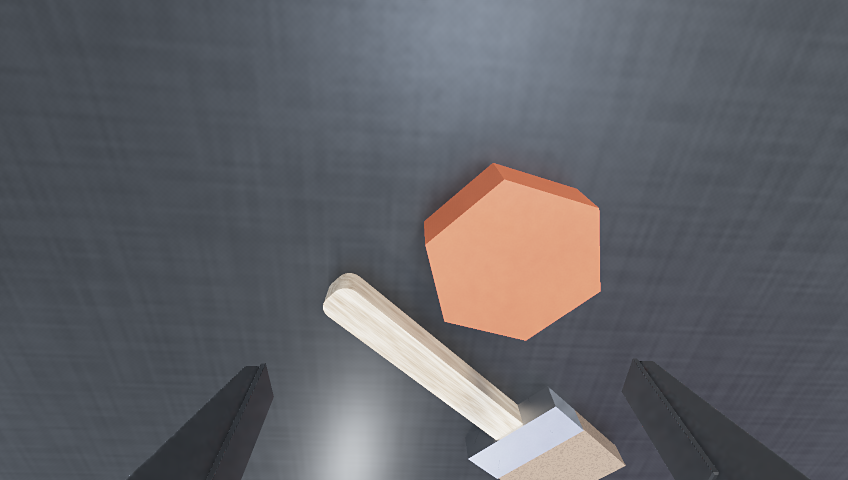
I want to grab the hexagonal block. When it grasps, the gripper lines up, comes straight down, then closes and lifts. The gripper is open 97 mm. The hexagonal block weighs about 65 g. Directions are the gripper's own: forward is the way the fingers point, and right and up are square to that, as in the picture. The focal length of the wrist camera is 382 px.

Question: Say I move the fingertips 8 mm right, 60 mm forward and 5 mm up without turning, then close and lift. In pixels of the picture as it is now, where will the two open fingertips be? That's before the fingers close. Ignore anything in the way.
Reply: [338, 255] and [576, 253]

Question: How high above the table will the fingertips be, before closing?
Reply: 10 mm

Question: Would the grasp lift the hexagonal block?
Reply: No
